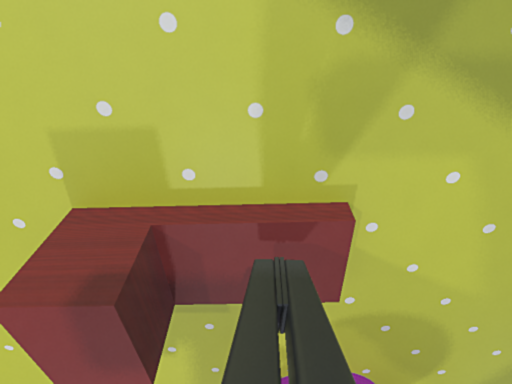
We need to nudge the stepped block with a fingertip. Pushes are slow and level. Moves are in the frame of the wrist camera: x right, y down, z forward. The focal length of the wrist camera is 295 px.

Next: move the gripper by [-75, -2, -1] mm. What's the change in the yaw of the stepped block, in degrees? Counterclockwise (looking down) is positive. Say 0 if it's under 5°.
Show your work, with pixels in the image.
The push goes from [277, 271] to [65, 266].
In the image, it goes mostly left.
The center of mass is at [165, 279]. Projected to the push's height, it's at [159, 295].
The push's line passes above the center of mass.
Pushing left, above the center of mass, turns it counterclockwise.
Answer: 25

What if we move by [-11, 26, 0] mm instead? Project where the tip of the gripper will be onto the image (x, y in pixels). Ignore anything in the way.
[247, 345]

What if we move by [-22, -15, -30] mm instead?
[198, 244]

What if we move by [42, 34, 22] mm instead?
[370, 336]

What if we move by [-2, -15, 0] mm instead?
[270, 229]
